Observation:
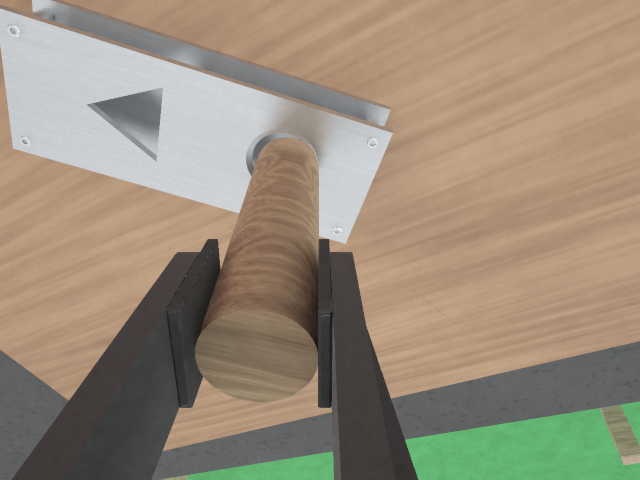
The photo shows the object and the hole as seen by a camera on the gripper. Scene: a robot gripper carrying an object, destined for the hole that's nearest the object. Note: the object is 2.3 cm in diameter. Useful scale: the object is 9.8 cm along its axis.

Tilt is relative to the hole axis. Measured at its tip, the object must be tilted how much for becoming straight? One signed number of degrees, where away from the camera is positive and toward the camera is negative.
-9°

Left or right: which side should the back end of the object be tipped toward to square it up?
Left

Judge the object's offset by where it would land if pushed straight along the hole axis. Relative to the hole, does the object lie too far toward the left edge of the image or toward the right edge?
It lies too far toward the right edge.

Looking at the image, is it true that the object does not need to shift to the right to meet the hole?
Yes

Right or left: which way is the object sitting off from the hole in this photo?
right

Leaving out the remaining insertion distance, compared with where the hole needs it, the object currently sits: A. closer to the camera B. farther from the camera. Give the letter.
A

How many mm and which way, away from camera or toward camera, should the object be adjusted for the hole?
1.2 mm away from the camera.

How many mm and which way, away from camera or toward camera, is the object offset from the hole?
1.2 mm toward the camera.
